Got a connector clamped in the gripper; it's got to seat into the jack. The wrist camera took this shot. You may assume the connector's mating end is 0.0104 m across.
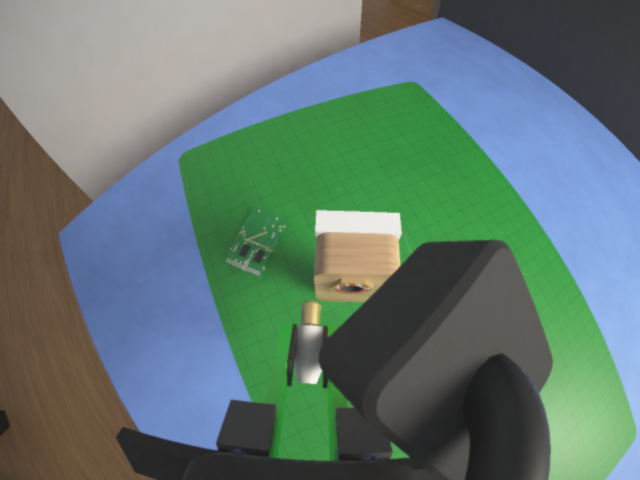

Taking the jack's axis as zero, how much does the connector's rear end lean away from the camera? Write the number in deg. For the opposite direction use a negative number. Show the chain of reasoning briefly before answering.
If it were straight, the connector would be seen about 76° from end-on
It's seen about 76° from end-on
Its rear end leans 76 - 76 = 0°
So: 0
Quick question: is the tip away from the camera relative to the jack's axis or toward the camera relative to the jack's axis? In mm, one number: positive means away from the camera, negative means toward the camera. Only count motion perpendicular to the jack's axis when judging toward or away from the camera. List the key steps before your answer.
Tip at (311, 302), jack at (351, 289)
Gap along the axis ≈ 0.2 mm
Pushed straight in, it lands at (311, 302)
Its miss has a component of 14.2 px away from the camera
Scale that way ≈ 0.53 px/mm
Offset = 14.2 / 0.53 = 26.8 mm
So: 26.8
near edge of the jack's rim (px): (352, 285)
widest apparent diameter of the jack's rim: 23 px
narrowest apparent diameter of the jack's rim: 7 px
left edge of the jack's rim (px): (340, 288)
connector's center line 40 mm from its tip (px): (307, 376)
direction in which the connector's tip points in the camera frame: [0.04, -0.90, 0.44]
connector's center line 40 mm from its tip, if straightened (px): (307, 376)
